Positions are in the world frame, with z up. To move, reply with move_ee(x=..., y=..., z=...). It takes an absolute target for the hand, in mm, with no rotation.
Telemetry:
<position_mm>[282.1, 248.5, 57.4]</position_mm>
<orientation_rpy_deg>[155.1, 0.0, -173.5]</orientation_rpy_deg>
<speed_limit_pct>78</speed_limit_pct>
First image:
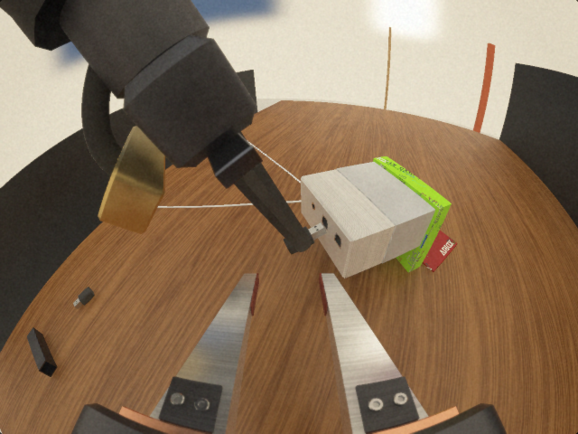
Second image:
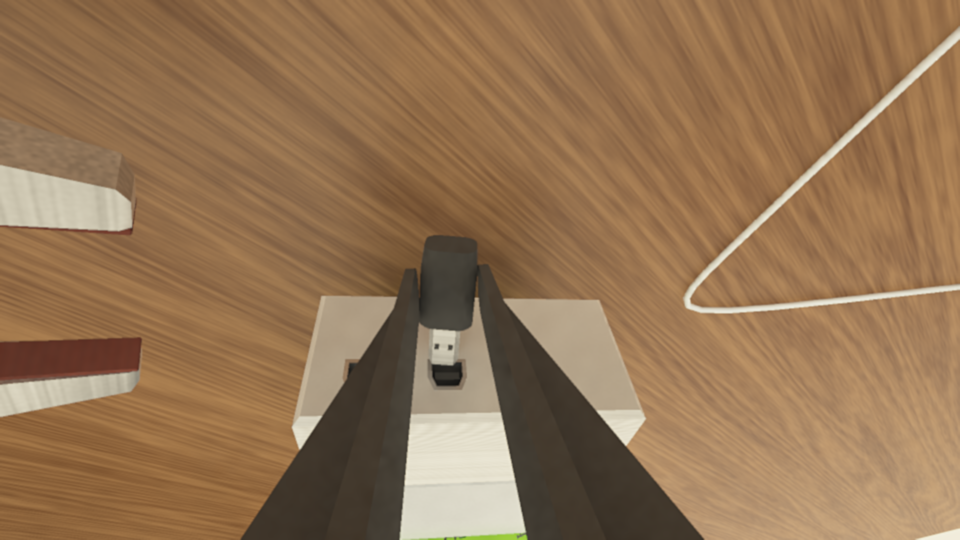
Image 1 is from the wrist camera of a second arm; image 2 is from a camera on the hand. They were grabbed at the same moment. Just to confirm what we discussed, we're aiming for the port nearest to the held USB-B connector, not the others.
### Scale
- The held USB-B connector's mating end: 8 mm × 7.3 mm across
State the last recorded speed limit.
78%
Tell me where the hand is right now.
[282.1, 248.5, 57.4]
